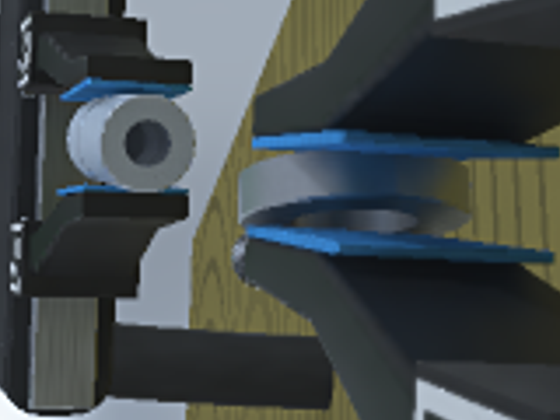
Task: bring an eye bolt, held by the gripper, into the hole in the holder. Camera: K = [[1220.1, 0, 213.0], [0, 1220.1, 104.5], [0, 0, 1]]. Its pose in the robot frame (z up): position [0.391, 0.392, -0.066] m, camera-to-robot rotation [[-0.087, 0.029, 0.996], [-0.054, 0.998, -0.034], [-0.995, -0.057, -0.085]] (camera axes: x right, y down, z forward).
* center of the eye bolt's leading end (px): [259, 259]
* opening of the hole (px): [147, 143]
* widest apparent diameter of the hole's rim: 48 px
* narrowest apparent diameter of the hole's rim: 46 px
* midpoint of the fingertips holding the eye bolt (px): [339, 192]
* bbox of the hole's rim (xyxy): [124, 119, 170, 167]
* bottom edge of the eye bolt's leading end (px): [261, 288]
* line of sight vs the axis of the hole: 13°
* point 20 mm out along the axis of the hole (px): [176, 146]
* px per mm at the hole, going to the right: 5.6
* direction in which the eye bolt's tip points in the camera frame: [-0.24, 0.29, 0.93]
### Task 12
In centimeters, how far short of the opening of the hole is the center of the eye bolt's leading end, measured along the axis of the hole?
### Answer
Unclear from nearly end-on: about 4.7 to 7 cm. A side view would help.
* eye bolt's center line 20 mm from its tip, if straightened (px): [314, 279]
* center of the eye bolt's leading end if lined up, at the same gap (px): [244, 154]
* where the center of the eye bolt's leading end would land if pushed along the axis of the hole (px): [159, 222]
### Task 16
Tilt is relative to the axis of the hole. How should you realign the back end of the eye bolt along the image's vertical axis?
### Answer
Tilt it down
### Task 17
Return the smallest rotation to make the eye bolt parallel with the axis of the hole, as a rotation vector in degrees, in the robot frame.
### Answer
[3, -3, -16]
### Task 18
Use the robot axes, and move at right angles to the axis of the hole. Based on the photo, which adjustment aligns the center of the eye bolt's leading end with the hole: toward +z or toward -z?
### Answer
+z
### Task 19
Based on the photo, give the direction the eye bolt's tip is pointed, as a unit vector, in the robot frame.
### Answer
[0.95, 0.27, 0.14]
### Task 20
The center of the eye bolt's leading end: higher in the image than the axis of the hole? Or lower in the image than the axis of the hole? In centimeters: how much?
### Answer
1.4 cm lower
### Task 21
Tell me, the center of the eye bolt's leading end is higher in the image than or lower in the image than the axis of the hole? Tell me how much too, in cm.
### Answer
1.4 cm lower
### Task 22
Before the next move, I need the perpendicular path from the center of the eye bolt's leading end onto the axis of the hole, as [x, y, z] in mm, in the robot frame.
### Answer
[-0.7, -13.7, 2.8]
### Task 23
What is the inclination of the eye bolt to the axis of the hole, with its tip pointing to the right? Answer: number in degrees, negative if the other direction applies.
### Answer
2
